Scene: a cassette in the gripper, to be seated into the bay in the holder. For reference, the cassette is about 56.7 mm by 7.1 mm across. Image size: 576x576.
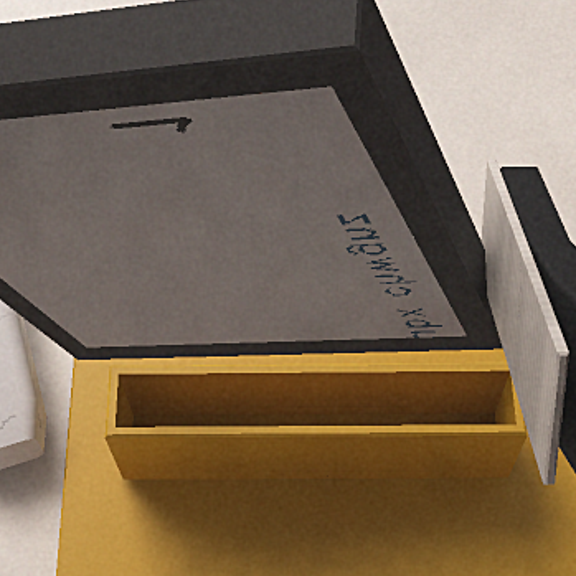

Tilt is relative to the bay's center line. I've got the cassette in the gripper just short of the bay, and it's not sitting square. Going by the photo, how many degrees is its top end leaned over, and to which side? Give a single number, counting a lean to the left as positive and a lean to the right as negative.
17.0°

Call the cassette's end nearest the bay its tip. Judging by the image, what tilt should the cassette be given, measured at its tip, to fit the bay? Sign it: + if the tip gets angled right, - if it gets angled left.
-17.0°

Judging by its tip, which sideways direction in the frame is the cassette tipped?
Right

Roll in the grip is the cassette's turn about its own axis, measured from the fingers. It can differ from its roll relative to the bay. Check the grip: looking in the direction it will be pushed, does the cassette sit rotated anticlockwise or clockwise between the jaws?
It sits rotated clockwise between the jaws.

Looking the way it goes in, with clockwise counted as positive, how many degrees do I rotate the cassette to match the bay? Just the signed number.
-5.5

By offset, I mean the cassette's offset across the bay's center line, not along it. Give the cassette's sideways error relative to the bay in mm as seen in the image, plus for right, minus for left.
-4 mm

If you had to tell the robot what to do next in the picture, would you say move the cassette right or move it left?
I'd say move it right.

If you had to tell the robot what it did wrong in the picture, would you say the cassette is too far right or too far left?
I'd say it's too far left.
